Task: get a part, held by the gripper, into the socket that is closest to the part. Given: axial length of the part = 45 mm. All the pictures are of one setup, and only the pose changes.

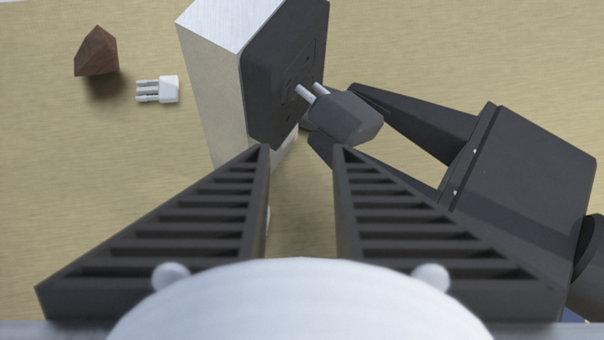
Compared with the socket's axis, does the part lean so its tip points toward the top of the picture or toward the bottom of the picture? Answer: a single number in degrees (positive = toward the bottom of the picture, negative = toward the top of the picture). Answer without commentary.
-10

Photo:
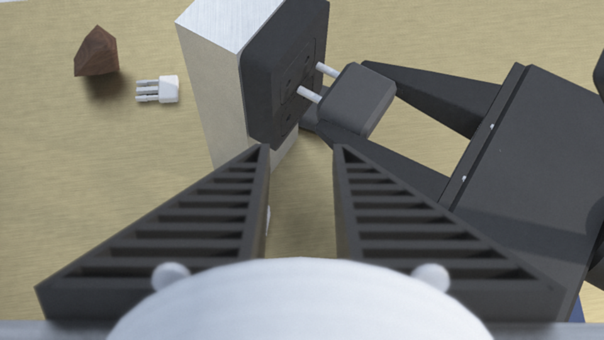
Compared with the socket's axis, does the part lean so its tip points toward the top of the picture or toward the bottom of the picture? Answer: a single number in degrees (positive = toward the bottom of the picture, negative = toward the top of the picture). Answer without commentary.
0
